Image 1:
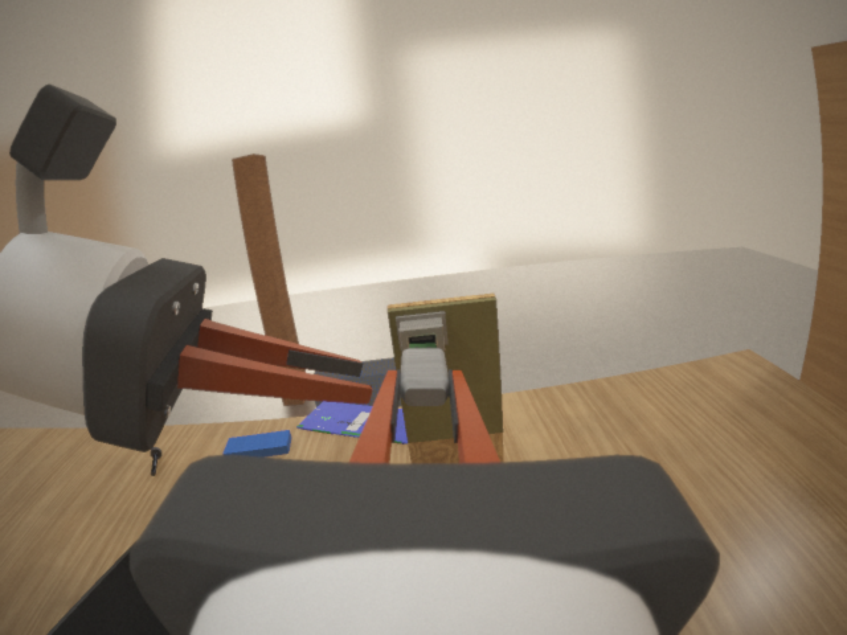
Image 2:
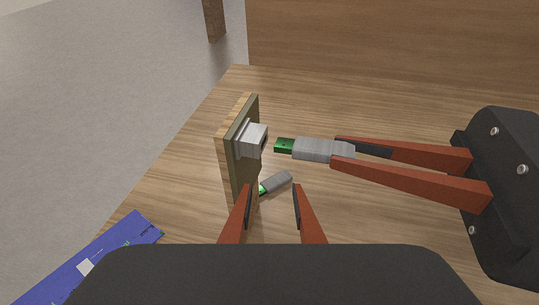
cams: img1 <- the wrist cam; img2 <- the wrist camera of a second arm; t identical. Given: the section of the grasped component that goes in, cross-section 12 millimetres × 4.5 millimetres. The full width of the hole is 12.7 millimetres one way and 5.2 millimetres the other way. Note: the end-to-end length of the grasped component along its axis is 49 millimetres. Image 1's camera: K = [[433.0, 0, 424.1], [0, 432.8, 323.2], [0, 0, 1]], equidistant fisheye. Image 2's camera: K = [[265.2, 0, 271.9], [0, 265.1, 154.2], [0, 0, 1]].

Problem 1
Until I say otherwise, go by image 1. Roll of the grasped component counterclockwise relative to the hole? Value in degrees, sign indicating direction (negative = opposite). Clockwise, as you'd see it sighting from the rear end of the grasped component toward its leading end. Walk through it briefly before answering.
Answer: Across its leading end, its midline runs from [409, 348] to [436, 348]
Matched to the hole, that would run from [409, 349] to [436, 346]
So it's rolled about 7° clockwise
Final answer: -7
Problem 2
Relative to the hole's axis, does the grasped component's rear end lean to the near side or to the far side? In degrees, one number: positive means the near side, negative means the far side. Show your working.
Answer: Leading end at [422, 348]
30 mm back along its center line: [424, 375]
If it were straight, that would be at [423, 377]
The difference has a component of 2.8 px to the near side
At about 2.36 px/mm, that's 2.8 / 2.36 = 1.2 mm
Its rear end leans asin(1.2 / 30) = 2° that way, so its leading end points to the far side
Final answer: 2
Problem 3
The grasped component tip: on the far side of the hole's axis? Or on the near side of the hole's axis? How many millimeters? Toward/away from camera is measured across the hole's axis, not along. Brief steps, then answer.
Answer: Image 1: leading end at [422, 348], hole at [422, 341]
Image 2: leading end at [275, 144], hole at [263, 142]
Let g be the gap along the axis, d the offset away from image 1's camera, and s the offset to the right in image 1
s ≈ 0.1 mm
In image 1 it looks 3.2 mm out along the axis: 0.36 g + 0.93 d = 3.2
In image 2 it looks 7.9 mm out along the axis: 0.97 g + 0.14 d + 0.19 s = 7.9
Solving: g = 8.1 mm, d = 0.3 mm
Final answer: far side, 0.3 mm
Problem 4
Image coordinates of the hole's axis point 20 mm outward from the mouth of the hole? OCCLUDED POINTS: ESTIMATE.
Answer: [422, 358]
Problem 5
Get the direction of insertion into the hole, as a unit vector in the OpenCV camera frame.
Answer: [-0.01, -0.32, 0.95]
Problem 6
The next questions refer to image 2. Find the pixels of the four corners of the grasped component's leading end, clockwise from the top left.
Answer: [278, 136], [278, 142], [273, 152], [273, 146]
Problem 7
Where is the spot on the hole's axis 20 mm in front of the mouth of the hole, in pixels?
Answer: [294, 147]
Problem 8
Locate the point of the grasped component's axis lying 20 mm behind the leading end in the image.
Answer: [306, 148]
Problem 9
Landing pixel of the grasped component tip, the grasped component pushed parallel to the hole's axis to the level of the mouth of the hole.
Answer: [263, 142]
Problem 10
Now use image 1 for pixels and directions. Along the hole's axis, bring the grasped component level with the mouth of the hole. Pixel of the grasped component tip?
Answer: [422, 341]
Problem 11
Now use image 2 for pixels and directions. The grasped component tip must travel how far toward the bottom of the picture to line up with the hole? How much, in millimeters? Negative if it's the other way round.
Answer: -0.1
